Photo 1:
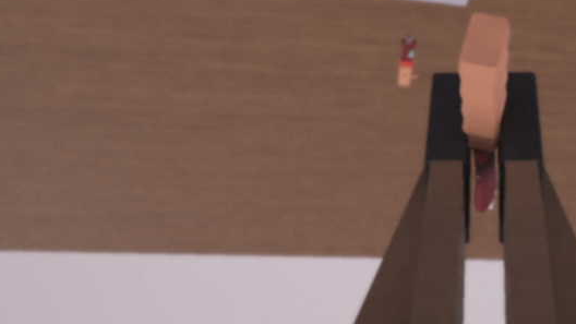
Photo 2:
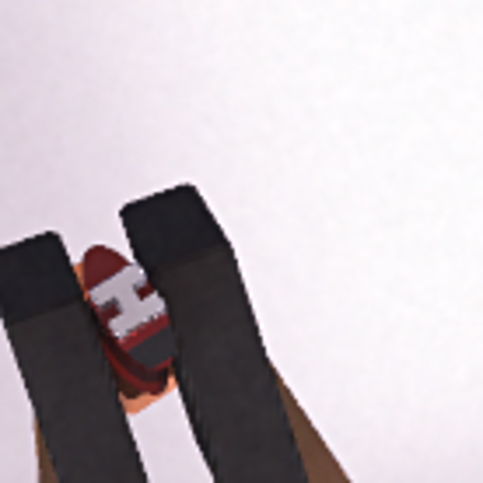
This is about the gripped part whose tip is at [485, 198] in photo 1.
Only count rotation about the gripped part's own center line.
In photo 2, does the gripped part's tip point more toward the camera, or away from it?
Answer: toward
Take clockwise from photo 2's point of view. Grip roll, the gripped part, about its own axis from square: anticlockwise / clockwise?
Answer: anticlockwise
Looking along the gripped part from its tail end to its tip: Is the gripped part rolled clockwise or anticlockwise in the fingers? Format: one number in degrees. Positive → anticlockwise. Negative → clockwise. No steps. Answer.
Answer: -13
